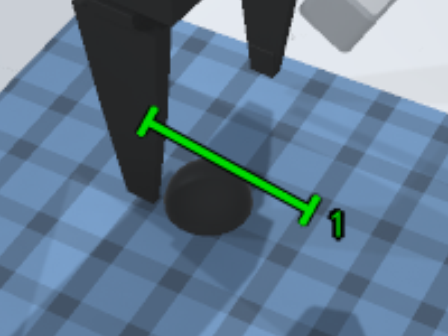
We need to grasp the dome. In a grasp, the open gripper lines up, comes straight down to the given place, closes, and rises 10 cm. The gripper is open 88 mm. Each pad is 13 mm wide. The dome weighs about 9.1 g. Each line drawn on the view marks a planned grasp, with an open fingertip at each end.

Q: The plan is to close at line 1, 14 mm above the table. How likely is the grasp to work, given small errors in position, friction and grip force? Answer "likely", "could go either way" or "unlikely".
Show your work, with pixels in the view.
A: Open fingertips: (147, 121) and (309, 210)
Way in: clear.
The fingers overlap it by 4 mm from their tips.
They meet a corner or a slope.
That's too steep for friction to hold.
Answer: unlikely
